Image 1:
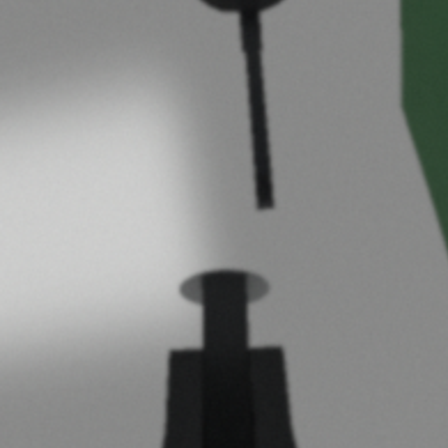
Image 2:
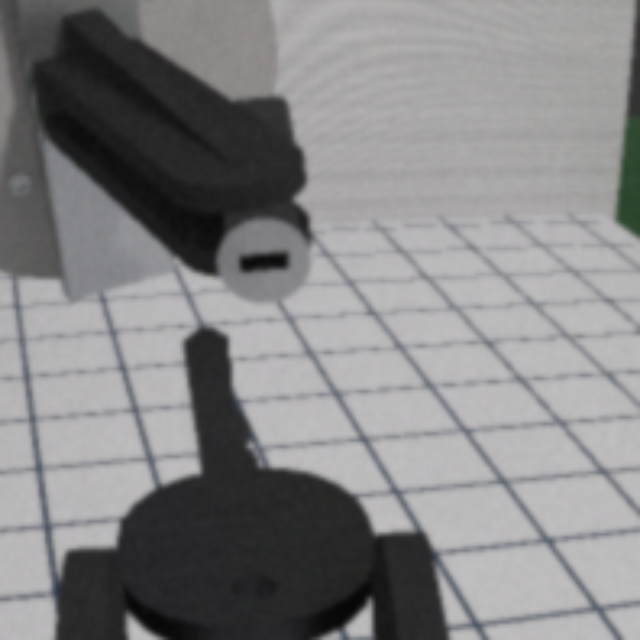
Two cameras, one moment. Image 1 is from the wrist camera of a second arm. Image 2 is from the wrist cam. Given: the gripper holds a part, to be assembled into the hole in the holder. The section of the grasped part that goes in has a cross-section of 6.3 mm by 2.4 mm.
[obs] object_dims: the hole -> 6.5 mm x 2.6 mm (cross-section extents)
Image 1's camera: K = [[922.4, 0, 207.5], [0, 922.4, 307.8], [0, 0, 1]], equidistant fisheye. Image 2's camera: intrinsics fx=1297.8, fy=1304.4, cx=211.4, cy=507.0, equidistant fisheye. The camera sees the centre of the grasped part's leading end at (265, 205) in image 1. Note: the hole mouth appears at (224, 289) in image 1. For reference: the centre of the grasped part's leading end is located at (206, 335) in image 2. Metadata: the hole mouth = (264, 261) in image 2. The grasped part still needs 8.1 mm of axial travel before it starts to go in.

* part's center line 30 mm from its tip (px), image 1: (251, 42)
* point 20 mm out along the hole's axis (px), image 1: (220, 163)
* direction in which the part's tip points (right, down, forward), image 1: [0.03, 0.88, -0.48]
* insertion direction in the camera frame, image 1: [0.02, 0.92, -0.40]
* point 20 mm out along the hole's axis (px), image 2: (270, 335)
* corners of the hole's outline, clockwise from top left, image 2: (238, 255), (288, 250), (290, 268), (240, 273)
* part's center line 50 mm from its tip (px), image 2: (250, 577)
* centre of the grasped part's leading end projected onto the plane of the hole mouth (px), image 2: (206, 306)
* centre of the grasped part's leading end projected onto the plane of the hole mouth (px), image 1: (268, 260)
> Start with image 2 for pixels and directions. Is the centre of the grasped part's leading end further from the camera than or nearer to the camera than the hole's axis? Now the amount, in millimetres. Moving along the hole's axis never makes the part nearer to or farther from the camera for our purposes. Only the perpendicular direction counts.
further, 6.2 mm
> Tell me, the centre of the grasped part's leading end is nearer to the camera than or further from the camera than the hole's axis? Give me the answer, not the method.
further
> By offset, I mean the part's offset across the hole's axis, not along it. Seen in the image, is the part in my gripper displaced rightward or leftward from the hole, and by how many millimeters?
Leftward, 7.9 mm
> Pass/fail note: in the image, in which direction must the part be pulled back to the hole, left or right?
Right
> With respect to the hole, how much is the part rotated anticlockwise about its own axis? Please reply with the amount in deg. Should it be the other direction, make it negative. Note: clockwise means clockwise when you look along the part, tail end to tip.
-3
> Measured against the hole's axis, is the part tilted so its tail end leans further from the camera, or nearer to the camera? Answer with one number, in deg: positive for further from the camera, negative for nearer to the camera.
-1
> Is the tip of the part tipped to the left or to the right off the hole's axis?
left
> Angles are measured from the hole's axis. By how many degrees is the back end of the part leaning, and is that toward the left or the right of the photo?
5°, toward the right.
